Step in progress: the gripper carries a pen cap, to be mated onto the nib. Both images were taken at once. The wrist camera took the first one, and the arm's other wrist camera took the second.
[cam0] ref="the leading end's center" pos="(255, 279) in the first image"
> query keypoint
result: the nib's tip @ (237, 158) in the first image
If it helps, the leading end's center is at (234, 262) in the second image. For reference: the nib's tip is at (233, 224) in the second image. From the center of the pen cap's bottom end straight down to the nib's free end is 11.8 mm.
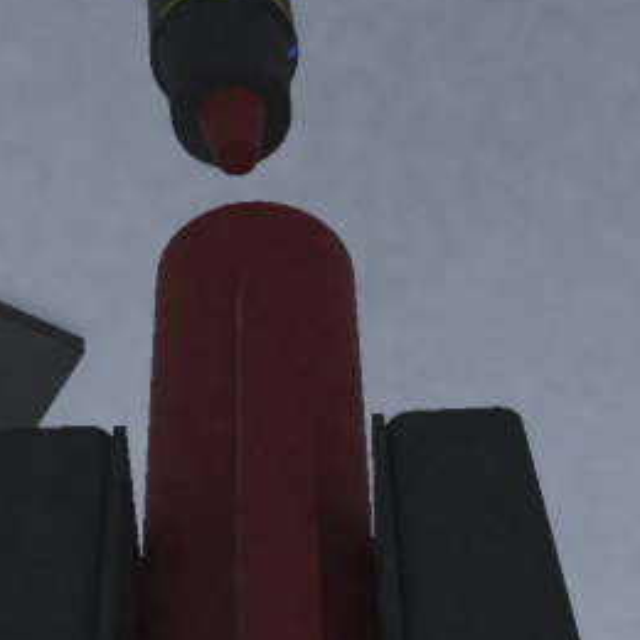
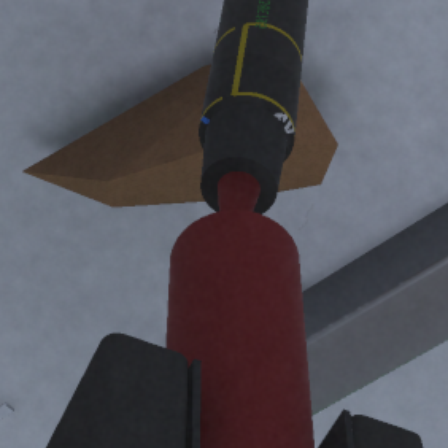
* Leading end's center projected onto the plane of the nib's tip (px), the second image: (243, 199)
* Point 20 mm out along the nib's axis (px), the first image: (253, 290)
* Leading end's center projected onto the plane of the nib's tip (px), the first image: (246, 203)
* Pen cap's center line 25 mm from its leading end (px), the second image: (237, 410)
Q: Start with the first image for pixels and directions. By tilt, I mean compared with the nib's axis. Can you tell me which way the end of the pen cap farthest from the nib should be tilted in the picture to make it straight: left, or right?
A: Right
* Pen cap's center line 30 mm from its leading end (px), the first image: (258, 566)
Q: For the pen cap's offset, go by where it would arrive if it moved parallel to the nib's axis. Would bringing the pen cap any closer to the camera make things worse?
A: No
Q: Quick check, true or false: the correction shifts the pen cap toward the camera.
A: True
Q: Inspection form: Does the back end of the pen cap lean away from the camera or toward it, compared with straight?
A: The back end leans 6° away from the camera.
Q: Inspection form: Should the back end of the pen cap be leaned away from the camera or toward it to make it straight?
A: The back end should be leaned 6° toward the camera.
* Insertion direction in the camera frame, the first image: [-0.12, -0.51, 0.85]
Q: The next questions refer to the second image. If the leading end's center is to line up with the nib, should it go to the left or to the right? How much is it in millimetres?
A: Left, 1 mm
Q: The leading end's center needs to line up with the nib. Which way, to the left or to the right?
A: Left
